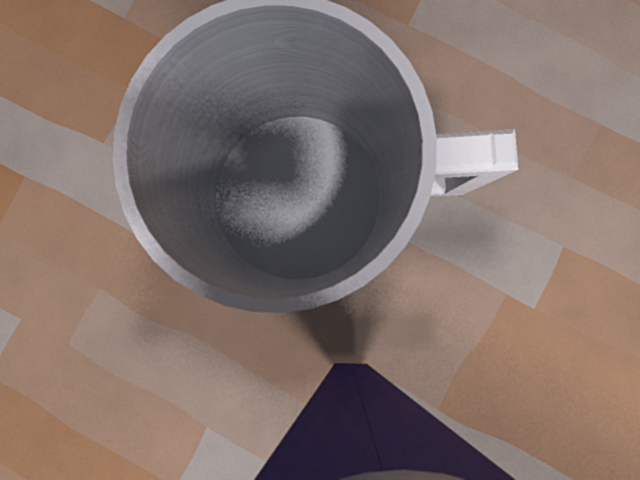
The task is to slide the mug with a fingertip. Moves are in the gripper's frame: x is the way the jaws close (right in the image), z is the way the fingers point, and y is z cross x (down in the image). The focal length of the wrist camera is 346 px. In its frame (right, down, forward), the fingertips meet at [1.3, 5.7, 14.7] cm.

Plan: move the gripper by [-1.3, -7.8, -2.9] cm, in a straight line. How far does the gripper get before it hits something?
About 3.1 cm
